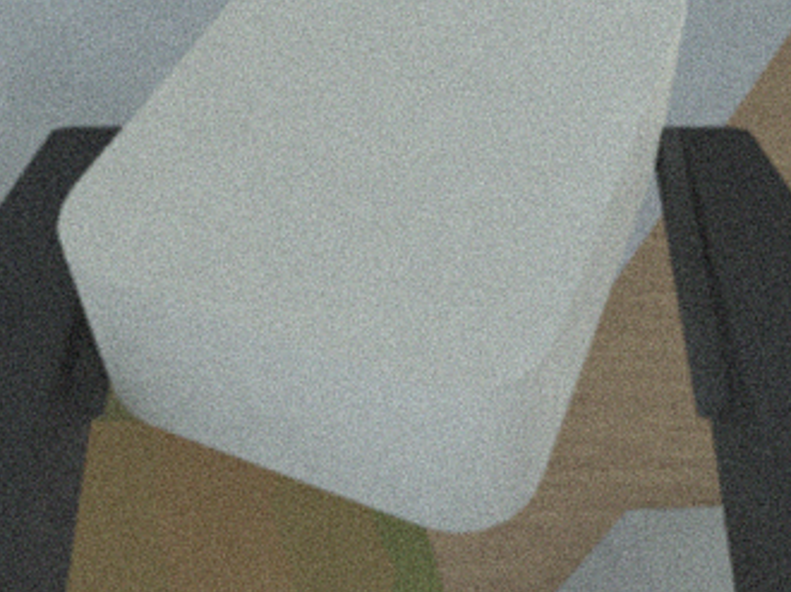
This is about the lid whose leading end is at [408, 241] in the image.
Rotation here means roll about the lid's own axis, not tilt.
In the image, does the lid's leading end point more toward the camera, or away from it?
away

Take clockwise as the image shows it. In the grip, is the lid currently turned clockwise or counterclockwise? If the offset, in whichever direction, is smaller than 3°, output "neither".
clockwise

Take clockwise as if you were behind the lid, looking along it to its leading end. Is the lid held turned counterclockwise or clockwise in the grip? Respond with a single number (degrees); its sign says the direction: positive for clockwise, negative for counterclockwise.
+22.6

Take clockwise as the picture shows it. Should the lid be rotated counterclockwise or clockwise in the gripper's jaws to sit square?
counterclockwise
